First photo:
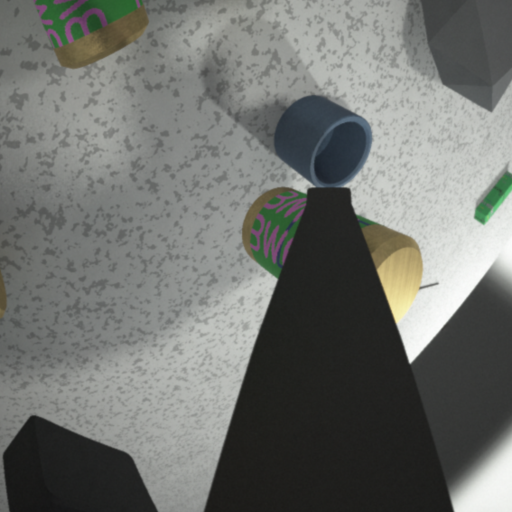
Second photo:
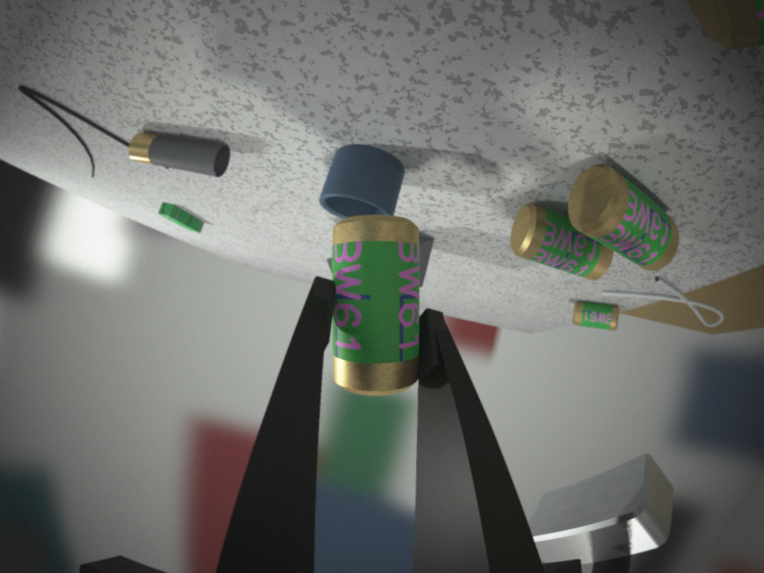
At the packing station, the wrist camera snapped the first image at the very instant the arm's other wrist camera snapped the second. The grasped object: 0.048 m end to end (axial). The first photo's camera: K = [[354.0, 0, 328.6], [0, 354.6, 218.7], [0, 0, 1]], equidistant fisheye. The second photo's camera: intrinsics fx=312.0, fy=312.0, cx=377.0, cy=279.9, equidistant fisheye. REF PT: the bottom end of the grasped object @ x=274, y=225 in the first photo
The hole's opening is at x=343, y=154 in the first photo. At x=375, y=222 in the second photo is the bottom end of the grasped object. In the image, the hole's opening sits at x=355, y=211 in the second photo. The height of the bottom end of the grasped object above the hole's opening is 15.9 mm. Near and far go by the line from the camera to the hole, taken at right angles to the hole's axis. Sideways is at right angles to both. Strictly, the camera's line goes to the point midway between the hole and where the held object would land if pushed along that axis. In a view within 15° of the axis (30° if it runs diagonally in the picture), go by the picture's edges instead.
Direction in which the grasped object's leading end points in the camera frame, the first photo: [-0.65, -0.30, 0.70]
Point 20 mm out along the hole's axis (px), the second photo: x=342, y=254
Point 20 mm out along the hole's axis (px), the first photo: x=379, y=178
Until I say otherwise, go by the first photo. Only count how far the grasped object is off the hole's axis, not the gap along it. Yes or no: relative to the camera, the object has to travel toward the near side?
No
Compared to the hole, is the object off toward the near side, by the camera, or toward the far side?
Toward the near side, 25.7 mm.
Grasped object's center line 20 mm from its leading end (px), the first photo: x=314, y=247
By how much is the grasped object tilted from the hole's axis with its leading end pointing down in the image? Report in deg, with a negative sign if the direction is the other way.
11.7
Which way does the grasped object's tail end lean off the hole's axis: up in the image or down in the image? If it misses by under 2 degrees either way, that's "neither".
Up
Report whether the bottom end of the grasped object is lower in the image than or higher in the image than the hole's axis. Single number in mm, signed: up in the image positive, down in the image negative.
-34.2
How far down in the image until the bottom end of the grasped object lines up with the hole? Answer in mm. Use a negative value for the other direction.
-34.2
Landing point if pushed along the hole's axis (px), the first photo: x=249, y=199
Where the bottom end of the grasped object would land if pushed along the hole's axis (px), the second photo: x=388, y=176
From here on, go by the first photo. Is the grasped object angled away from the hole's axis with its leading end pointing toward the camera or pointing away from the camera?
Away
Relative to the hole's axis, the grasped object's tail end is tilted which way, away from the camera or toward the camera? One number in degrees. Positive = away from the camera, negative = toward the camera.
-11.5
